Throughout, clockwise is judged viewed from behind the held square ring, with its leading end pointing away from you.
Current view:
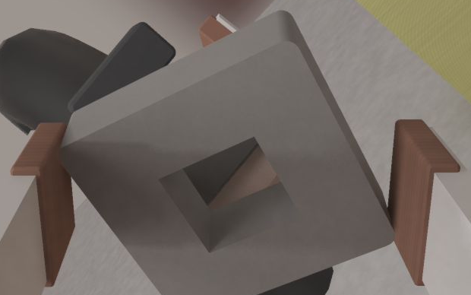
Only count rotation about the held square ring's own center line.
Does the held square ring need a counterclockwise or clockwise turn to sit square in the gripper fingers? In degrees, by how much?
clockwise, 28.1°
